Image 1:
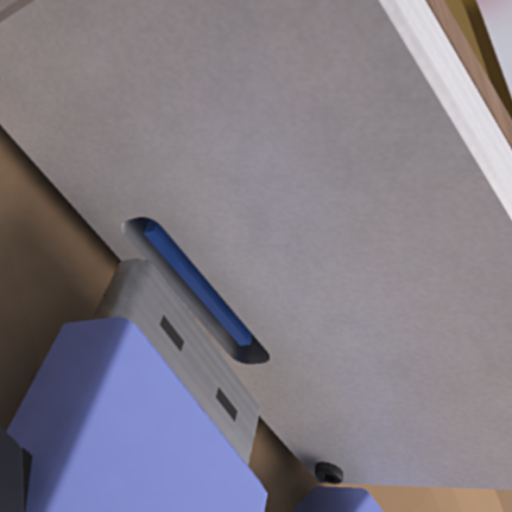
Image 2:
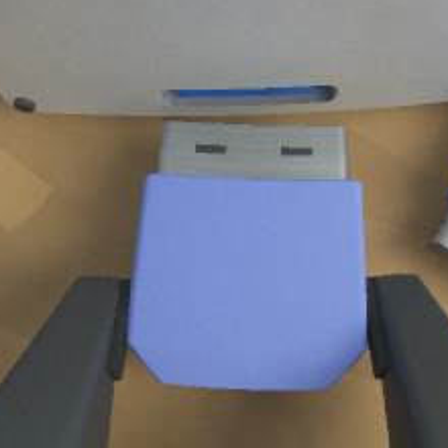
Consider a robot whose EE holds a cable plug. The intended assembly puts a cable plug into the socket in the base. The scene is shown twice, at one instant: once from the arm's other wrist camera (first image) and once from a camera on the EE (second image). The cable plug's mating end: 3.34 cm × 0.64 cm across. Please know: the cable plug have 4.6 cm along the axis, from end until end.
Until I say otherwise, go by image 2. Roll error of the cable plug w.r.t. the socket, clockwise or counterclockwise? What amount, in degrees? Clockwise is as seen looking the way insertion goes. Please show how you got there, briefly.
Across its leading end, its midline runs from (163,126) to (345,131)
Matched to the socket, that would run from (164,127) to (346,129)
So it's rolled about 3° clockwise
=> 3° clockwise
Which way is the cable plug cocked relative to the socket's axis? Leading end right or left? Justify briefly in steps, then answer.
Leading end at (254,130)
30 mm back along its center line: (248,295)
If it were straight, that would be at (256,295)
The difference has a component of 8.6 px left
At about 6.32 px/mm, that's 8.6 / 6.32 = 1.4 mm
Its rear end leans asin(1.4 / 30) = 3° that way, so its leading end points right
=> right
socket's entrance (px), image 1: (197,295)
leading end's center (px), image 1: (191,339)
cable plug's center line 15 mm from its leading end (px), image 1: (158,437)
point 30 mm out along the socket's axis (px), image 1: (134,501)
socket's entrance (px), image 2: (247,97)
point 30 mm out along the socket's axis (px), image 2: (248,255)
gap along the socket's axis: 7.0 mm
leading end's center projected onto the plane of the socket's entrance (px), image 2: (253,96)
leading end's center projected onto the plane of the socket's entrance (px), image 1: (203,300)
